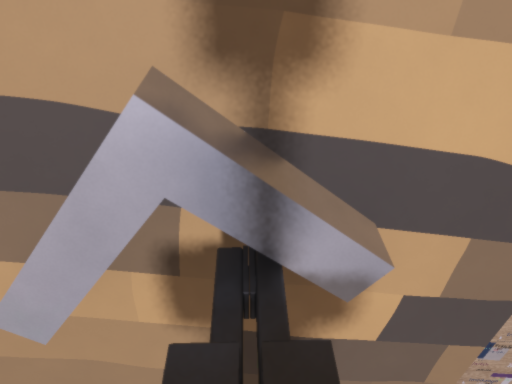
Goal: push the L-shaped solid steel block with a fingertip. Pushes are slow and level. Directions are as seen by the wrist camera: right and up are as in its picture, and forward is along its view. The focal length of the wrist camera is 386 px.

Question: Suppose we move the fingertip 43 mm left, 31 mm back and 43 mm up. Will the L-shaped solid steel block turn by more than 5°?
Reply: Yes

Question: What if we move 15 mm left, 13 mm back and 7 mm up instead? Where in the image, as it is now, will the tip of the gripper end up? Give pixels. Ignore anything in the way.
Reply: (209, 245)

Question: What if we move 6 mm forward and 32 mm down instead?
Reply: (249, 330)

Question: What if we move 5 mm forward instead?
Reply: (249, 255)
